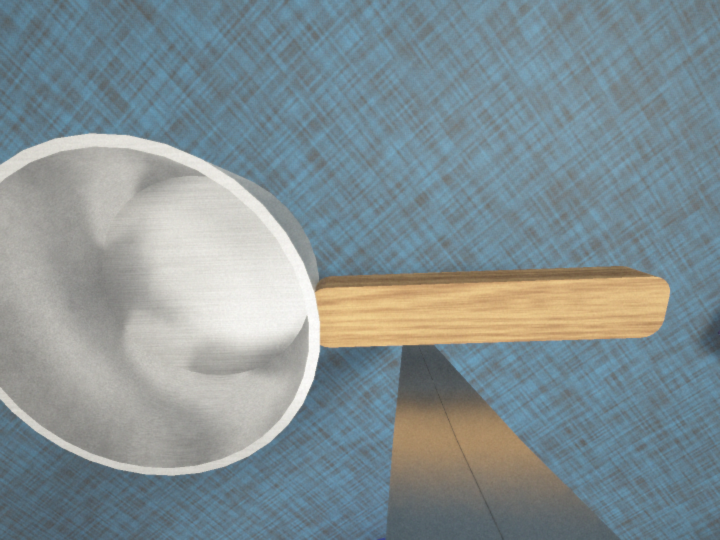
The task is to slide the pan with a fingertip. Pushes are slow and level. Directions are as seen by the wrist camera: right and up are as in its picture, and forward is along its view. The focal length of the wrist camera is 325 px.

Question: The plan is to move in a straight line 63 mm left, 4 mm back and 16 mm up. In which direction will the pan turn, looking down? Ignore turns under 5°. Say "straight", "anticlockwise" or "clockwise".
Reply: straight
